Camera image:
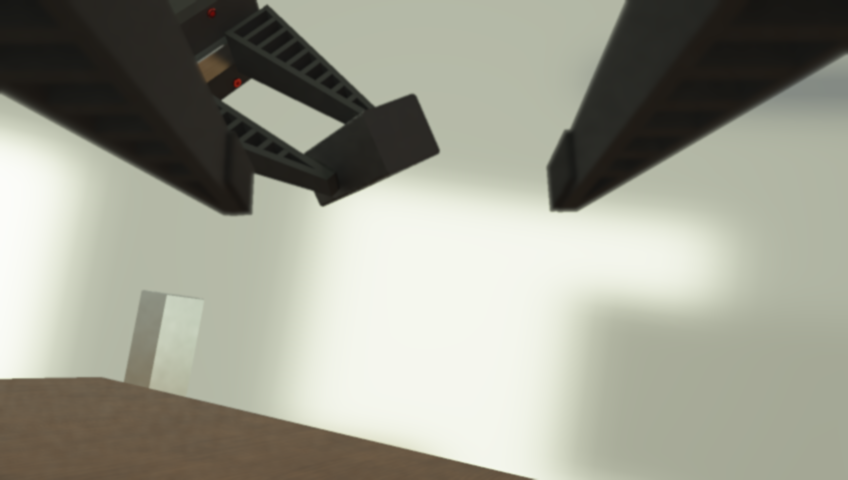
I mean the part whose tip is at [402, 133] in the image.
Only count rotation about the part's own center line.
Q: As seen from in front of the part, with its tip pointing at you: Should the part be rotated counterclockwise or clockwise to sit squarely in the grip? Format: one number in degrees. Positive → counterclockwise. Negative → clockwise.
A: 16
